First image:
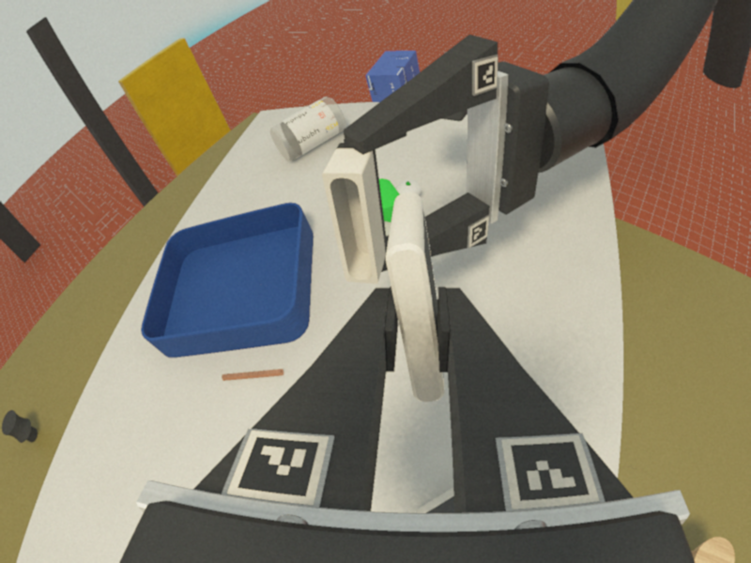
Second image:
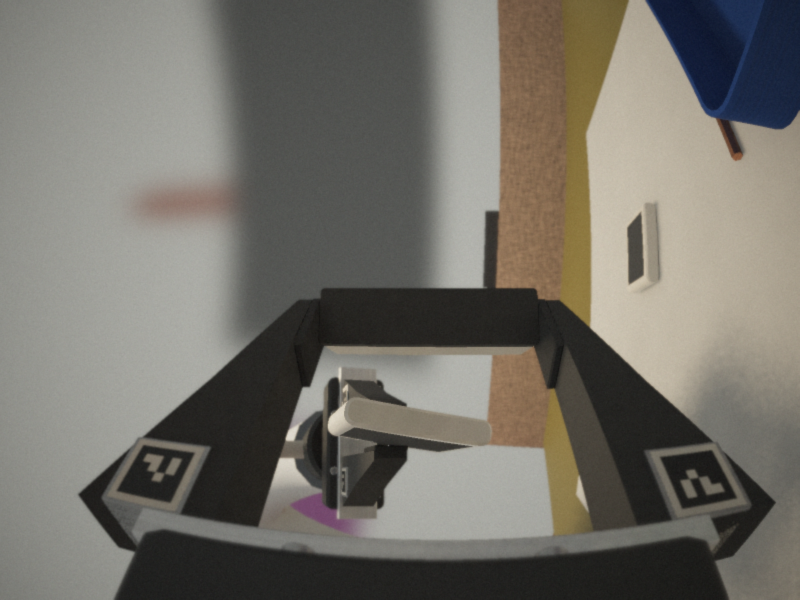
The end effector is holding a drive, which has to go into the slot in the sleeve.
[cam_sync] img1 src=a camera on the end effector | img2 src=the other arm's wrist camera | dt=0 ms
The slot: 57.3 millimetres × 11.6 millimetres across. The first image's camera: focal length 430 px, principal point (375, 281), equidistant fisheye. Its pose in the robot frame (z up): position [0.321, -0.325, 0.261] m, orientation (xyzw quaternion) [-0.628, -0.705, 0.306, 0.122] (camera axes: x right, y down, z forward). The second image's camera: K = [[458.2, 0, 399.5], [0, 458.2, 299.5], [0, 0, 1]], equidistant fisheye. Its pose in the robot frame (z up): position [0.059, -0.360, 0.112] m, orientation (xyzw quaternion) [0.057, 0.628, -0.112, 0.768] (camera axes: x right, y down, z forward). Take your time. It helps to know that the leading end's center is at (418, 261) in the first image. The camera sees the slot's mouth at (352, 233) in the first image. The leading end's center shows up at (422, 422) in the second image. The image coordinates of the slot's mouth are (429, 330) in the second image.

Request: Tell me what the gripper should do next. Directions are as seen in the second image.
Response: Tilt the drive's rear end 19° to the right and 8° toward the top of the picture, pivoting on its leading end. Roll it 8° clockwise, as seen from its rear end. Shift the drive 2.6 mm to the right and 30.5 mm toward the top of the picture. Then slide it straight in.

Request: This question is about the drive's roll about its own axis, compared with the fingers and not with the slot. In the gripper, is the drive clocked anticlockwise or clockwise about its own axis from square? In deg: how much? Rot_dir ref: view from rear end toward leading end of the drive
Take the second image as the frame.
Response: Anticlockwise, 9°

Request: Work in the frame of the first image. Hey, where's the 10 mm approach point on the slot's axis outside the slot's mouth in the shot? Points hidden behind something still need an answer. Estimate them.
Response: (346, 249)

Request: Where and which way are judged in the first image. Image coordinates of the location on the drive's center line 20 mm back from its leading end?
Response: (418, 286)

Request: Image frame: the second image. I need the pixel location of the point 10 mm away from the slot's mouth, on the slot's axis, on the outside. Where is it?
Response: (429, 335)

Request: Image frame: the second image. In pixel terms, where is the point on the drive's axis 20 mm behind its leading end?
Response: (406, 428)

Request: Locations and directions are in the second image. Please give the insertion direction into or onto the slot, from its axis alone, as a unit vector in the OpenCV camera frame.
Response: [-0.06, -0.24, -0.97]

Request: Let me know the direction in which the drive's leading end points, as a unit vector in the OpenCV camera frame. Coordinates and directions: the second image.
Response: [0.27, -0.36, -0.89]

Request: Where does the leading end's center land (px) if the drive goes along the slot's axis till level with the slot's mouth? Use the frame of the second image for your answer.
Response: (421, 424)

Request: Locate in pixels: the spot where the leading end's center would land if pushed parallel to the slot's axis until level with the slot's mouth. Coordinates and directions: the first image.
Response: (423, 234)
